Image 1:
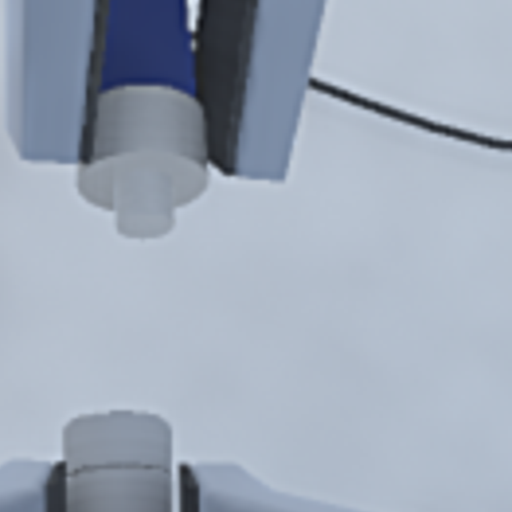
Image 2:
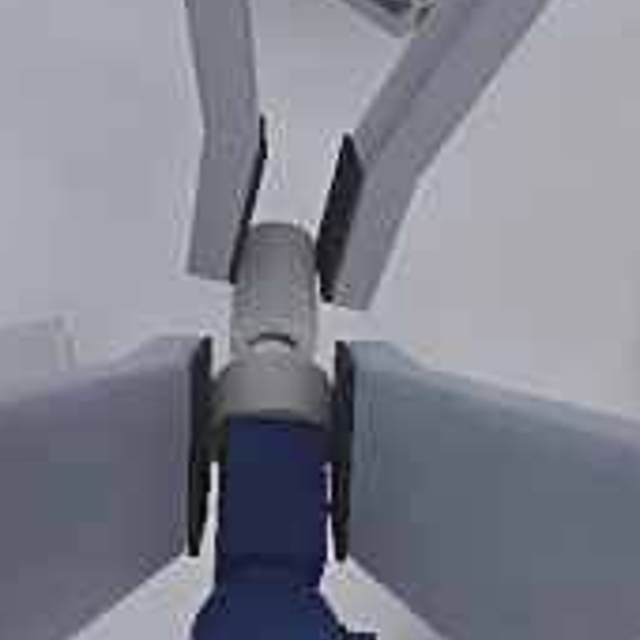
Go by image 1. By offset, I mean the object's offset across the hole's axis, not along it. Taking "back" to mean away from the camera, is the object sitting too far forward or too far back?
too far forward
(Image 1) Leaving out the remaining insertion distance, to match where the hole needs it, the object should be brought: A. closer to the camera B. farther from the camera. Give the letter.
B
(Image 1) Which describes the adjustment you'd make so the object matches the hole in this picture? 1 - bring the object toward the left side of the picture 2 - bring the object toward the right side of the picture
1
